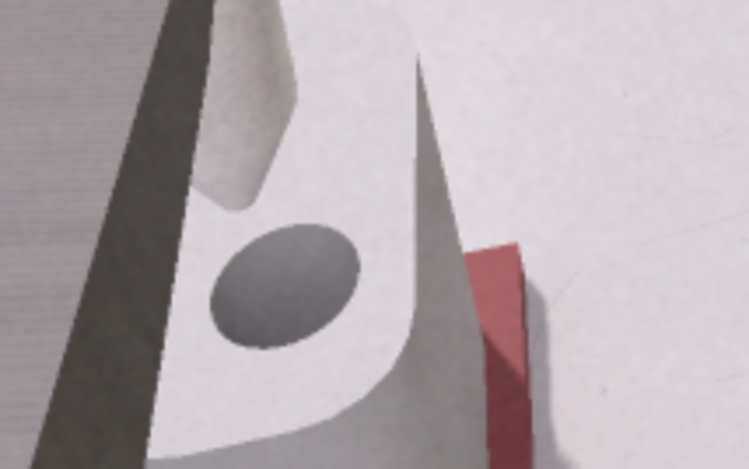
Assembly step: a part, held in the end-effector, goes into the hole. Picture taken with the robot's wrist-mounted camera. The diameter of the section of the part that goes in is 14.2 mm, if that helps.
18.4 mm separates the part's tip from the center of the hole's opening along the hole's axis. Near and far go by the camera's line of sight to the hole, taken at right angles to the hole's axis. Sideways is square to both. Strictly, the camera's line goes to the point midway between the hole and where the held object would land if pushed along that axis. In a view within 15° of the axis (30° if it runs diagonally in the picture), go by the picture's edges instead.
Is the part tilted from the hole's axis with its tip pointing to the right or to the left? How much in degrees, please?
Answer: Left, 2°

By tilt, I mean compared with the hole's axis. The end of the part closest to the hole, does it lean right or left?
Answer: It leans left.

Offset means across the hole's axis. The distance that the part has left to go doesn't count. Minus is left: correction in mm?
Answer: 1.6 mm

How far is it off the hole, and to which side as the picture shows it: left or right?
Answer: 1.6 mm to the left

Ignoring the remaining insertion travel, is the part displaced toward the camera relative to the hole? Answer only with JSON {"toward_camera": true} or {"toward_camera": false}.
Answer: {"toward_camera": true}

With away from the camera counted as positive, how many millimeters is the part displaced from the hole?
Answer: -2.9 mm
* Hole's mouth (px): [285, 284]
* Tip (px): [239, 196]
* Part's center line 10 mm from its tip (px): [221, 127]
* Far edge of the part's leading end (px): [234, 183]
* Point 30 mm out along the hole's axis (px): [223, 89]
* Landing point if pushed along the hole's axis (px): [277, 312]
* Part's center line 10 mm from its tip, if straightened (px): [216, 128]
